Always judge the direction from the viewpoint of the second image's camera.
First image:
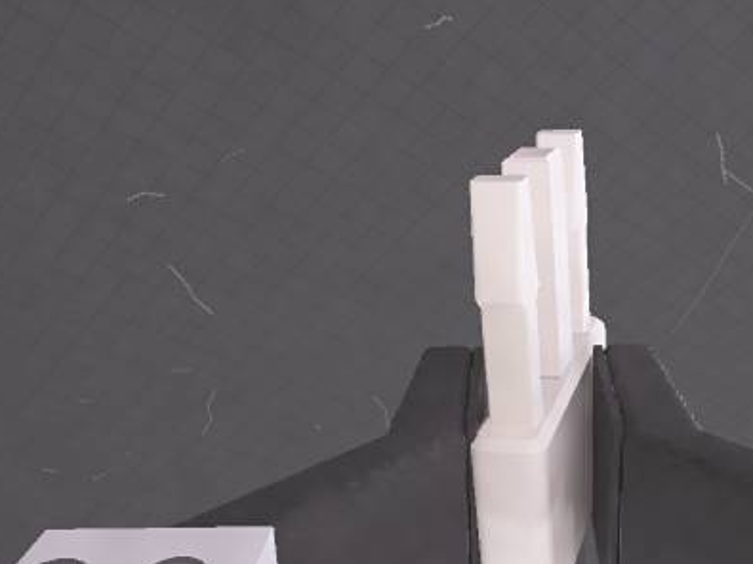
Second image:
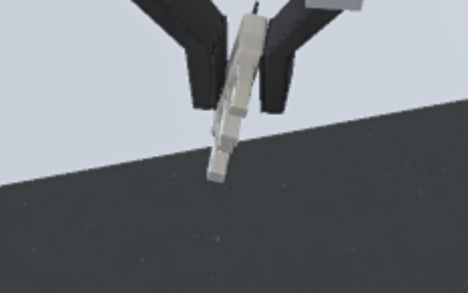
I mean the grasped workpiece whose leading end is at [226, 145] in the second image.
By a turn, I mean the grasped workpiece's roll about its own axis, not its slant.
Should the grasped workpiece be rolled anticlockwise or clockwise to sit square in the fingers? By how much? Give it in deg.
Anticlockwise, 15.6 degrees
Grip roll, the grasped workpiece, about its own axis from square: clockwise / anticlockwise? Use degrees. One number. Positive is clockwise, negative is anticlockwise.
15.6
